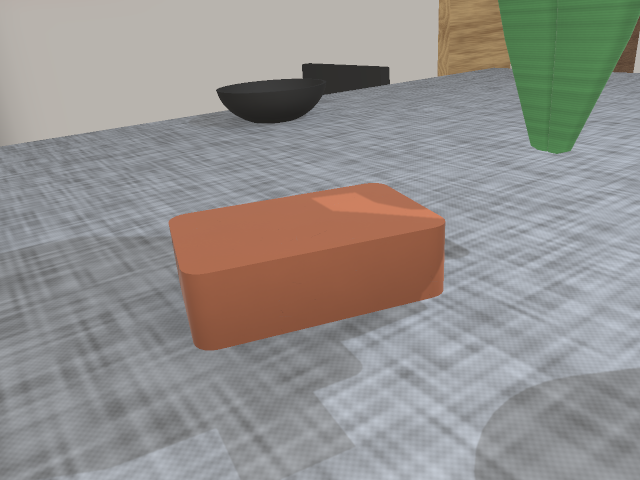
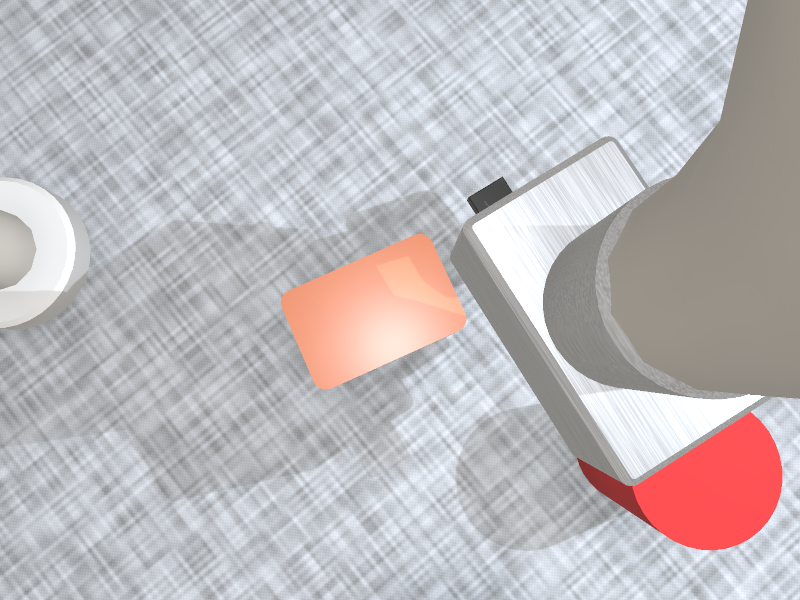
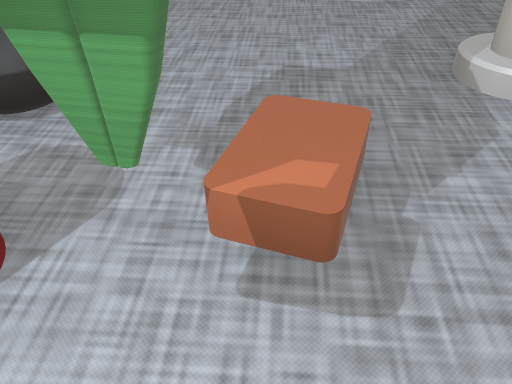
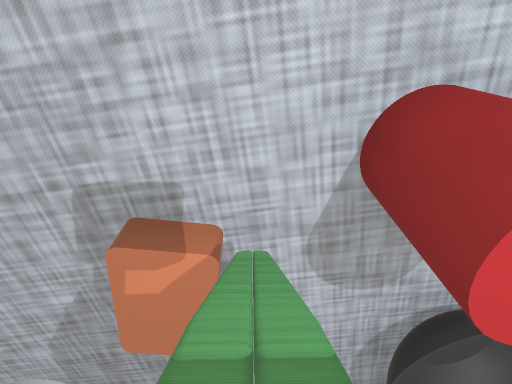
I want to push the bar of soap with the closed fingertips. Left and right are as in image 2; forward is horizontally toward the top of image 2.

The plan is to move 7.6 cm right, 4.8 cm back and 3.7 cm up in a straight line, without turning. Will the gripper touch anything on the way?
Yes
